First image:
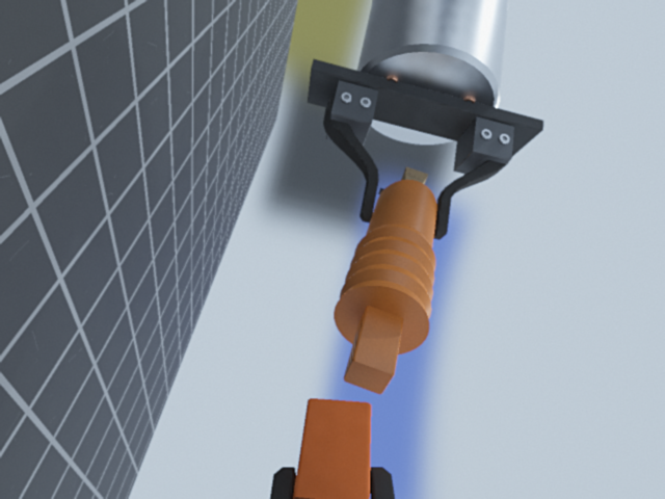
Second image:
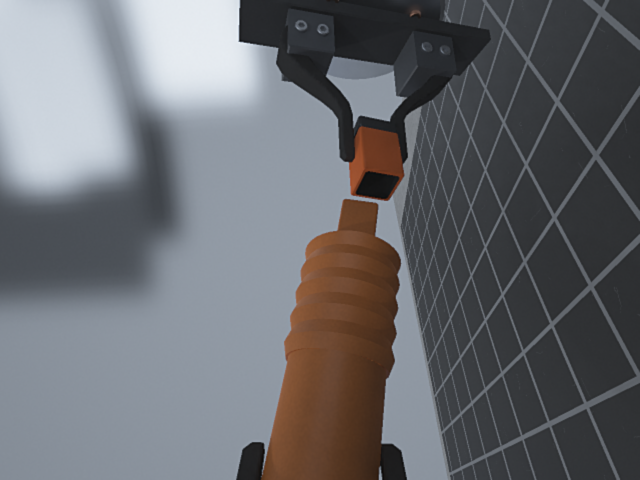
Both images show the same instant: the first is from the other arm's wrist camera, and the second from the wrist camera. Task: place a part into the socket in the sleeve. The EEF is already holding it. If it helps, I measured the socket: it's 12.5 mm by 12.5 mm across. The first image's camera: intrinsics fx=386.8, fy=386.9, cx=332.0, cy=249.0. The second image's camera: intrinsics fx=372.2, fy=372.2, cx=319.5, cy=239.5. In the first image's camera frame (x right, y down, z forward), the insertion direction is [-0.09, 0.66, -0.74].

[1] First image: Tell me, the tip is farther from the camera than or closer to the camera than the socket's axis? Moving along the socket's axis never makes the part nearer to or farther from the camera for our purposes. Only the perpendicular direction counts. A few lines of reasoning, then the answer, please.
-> The first image: tip at (367, 378), socket at (339, 414)
The second image: tip at (359, 211), socket at (376, 185)
Let g be the gap along the axis, d the offset away from the first image's camera, and s the offset to the right in the first image
s ≈ 6.6 mm
In the first image it looks 9.5 mm out along the axis: 0.91 g - 0.42 d + 0.01 s = 9.5
In the second image it looks 7.6 mm out along the axis: 0.75 g + 0.6 d - 0.27 s = 7.6
Solving: g = 11.2 mm, d = 1.7 mm
=> farther
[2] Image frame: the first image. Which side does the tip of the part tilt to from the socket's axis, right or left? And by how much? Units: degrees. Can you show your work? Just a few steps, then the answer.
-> Tip at (367, 378)
50 mm back along its center line: (394, 259)
If it were straight, that would be at (371, 253)
The difference has a component of 23.6 px right
At about 2.77 px/mm, that's 23.6 / 2.77 = 8.5 mm
Its back end leans asin(8.5 / 50) = 10° that way, so its tip points left
=> left, 10 degrees
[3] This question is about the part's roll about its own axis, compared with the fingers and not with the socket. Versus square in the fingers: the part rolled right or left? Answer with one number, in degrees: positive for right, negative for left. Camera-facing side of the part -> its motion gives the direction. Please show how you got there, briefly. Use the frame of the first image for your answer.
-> Across its tip, its midline runs from (347, 371) to (387, 385)
Square in the fingers, that would run from (347, 371) to (387, 385)
So it's rolled about 0°
=> 0
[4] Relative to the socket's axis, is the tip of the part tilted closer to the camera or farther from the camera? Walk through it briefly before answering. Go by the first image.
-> Tip at (367, 378)
50 mm back along its center line: (394, 259)
If it were straight, that would be at (371, 253)
The difference has a component of 3.8 px farther from the camera
At about 2.03 px/mm, that's 3.8 / 2.03 = 1.9 mm
Its back end leans asin(1.9 / 50) = 2° that way, so its tip points closer to the camera
=> closer
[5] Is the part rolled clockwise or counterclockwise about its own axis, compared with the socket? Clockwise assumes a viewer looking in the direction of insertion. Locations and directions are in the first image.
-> counterclockwise
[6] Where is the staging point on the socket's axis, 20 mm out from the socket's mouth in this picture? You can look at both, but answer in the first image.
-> (345, 344)
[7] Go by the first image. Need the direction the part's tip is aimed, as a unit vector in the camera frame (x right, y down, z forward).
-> [-0.26, 0.62, -0.74]
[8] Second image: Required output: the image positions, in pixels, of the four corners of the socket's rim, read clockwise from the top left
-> (366, 170), (400, 176), (386, 199), (354, 194)
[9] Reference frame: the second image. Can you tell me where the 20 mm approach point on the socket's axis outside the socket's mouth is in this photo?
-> (382, 232)
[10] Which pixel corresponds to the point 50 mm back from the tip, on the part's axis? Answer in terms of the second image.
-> (337, 360)
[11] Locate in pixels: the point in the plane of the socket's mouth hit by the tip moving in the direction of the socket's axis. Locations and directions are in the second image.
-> (357, 186)
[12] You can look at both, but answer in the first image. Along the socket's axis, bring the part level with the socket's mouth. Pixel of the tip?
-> (366, 419)
